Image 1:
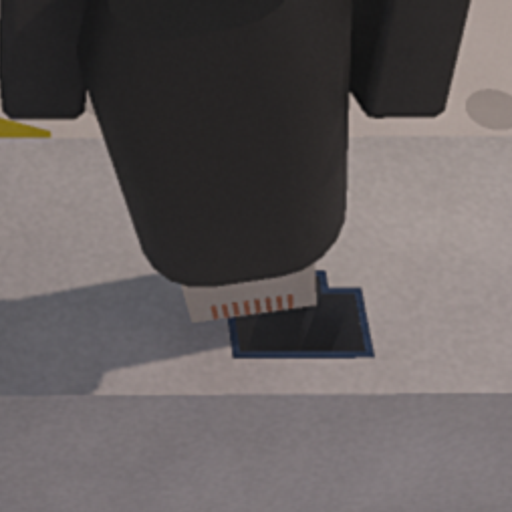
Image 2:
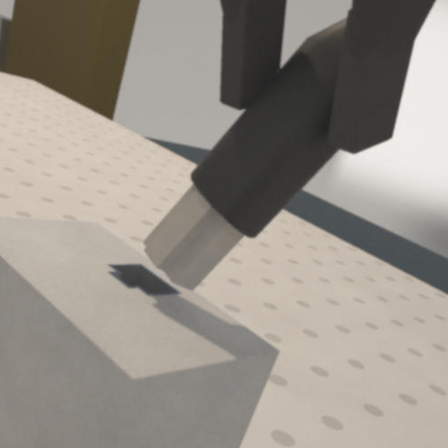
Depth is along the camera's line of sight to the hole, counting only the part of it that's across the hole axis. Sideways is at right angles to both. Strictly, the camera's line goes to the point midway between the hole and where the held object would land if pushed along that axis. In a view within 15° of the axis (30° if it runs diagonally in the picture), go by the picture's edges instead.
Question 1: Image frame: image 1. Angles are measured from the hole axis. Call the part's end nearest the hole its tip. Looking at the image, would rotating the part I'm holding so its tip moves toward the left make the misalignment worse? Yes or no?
No
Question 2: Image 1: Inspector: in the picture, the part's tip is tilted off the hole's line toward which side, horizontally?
Right
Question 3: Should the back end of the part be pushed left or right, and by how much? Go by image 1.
Right, 8°
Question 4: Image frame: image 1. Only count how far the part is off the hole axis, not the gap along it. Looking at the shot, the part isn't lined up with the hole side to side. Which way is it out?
Left
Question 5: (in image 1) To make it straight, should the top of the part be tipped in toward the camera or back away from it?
It should be tipped 23 degrees back away from the camera.
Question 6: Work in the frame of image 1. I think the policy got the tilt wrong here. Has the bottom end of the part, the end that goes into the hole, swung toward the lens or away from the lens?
away
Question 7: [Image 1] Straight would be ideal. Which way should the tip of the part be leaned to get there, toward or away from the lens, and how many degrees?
Toward the lens, 23°
